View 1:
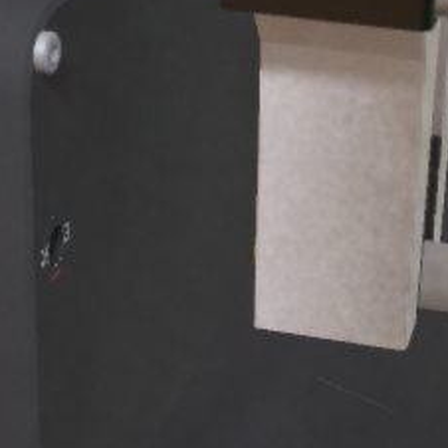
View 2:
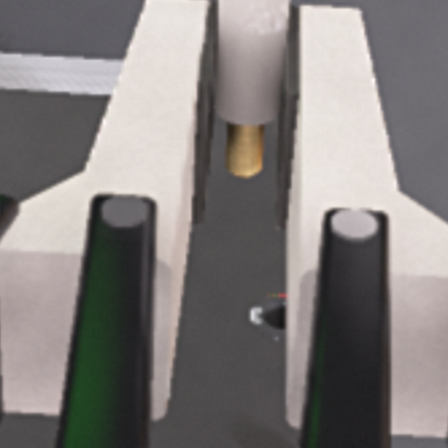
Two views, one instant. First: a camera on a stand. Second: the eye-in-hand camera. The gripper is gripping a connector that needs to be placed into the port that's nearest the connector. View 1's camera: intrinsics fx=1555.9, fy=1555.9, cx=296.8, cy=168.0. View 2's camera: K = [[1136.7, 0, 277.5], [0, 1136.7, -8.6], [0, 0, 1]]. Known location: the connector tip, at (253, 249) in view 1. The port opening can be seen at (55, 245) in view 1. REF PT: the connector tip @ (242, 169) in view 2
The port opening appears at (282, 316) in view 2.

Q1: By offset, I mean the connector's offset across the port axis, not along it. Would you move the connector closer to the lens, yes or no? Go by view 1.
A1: Yes

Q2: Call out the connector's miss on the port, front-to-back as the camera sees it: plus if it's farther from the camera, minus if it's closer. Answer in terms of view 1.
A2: +7 mm

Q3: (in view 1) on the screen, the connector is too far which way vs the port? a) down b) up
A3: b

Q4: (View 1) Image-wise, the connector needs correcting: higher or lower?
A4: Lower
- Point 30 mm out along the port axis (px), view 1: (252, 275)
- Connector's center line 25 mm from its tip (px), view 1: (419, 273)
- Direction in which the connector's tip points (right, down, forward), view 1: [-0.97, -0.13, 0.20]
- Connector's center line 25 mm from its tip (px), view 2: (252, 21)
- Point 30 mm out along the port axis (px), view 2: (296, 161)
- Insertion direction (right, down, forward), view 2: [-0.07, 0.89, 0.44]
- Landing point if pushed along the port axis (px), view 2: (233, 313)
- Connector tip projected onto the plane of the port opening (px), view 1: (75, 223)
